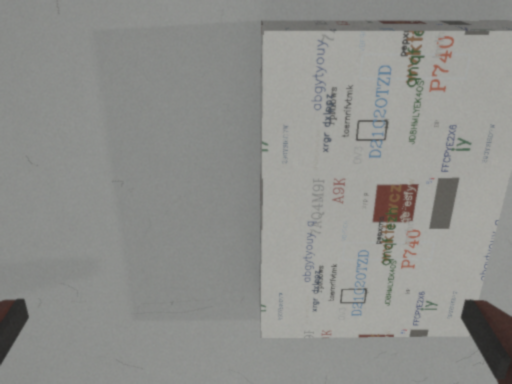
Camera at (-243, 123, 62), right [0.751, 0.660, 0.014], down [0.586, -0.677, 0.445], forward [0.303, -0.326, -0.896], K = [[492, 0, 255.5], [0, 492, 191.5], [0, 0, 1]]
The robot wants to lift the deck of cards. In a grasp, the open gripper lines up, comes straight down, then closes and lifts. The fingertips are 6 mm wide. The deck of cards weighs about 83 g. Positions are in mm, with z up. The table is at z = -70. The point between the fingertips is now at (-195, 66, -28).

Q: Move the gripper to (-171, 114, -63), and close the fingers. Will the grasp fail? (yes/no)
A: no

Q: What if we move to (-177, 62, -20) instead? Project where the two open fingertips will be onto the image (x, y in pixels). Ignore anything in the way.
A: (72, 377) and (508, 377)
